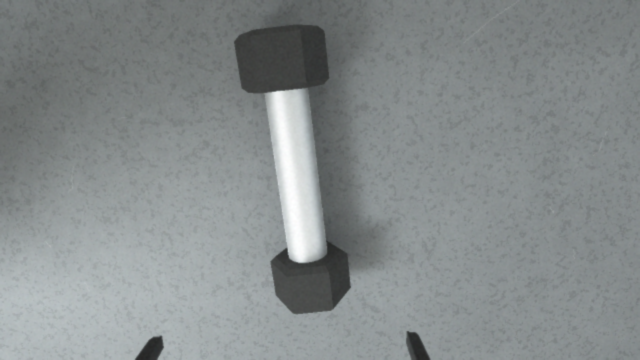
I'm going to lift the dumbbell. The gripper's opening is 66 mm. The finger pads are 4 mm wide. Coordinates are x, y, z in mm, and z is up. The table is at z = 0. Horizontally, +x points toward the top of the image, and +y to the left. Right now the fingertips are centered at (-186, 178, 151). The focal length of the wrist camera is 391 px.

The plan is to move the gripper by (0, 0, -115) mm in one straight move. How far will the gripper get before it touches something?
All the way

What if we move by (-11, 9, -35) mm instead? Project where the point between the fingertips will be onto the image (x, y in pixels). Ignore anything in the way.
(269, 299)

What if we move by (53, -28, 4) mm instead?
(399, 152)
